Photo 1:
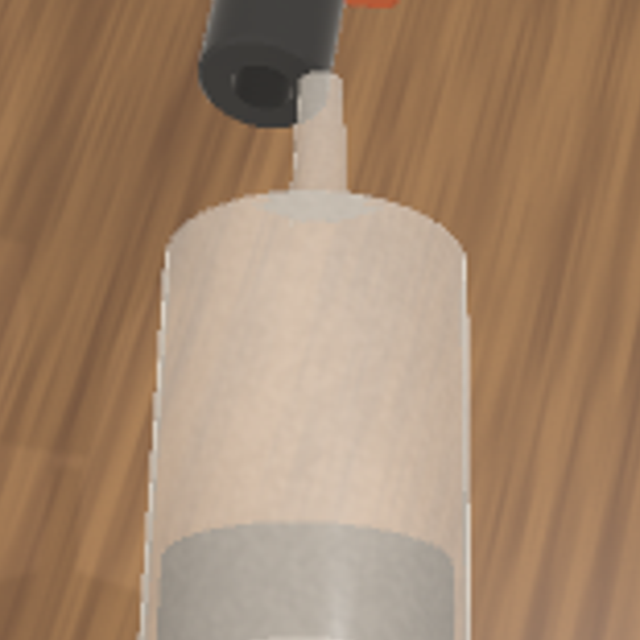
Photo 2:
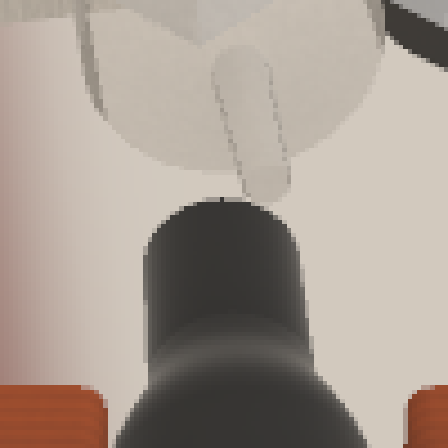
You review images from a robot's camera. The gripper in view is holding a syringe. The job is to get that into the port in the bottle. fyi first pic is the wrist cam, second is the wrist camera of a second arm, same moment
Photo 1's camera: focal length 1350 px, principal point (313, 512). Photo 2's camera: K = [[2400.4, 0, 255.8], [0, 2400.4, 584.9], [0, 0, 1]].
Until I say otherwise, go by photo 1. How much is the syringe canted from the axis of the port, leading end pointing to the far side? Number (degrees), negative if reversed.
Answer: -4
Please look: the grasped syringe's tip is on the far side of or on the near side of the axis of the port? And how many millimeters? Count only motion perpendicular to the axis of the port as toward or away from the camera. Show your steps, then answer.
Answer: Photo 1: leading end at (321, 85), port at (261, 87)
Photo 2: leading end at (267, 183), port at (221, 263)
Let g be the gap along the axis, d the offset away from photo 1's camera, and s the offset to the right in photo 1
s ≈ 4.6 mm
In photo 1 it looks -1.2 mm out along the axis: 0.77 g + 0.64 d - 0.02 s = -1.2
In photo 2 it looks 3.6 mm across the axis (right is positive): -1.0 d - 0.09 s = 3.6
Solving: g = 1.9 mm, d = -4.0 mm
=> Near side, 4.0 mm
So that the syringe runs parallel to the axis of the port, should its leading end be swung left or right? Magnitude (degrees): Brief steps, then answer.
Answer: Leading end at (321, 85)
30 mm back along its center line: (310, 444)
If it were straight, that would be at (259, 424)
The difference has a component of 55.0 px right
At about 14.26 px/mm, that's 55.0 / 14.26 = 3.9 mm
Its back end leans asin(3.9 / 30) = 7° that way, so its leading end points left
=> Right, 7°
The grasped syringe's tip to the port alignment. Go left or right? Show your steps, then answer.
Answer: Leading end at (321, 85), port at (261, 87)
Gap along the axis ≈ 1.9 mm
Pushed straight in, it lands at (324, 66)
Its miss has a component of 57.5 px right
Scale that way ≈ 12.58 px/mm
Offset = 57.5 / 12.58 = 4.6 mm
=> Left
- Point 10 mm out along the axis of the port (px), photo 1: (241, 188)
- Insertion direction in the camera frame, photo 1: [0.14, -0.91, 0.39]
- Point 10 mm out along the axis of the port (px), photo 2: (215, 188)
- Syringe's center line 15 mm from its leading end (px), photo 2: (236, 57)
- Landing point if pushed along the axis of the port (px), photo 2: (269, 197)
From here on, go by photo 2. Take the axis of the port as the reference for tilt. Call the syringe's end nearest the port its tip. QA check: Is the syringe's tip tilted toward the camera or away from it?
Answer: The tip is tilted 7° away from the camera.
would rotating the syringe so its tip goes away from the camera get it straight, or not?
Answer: no
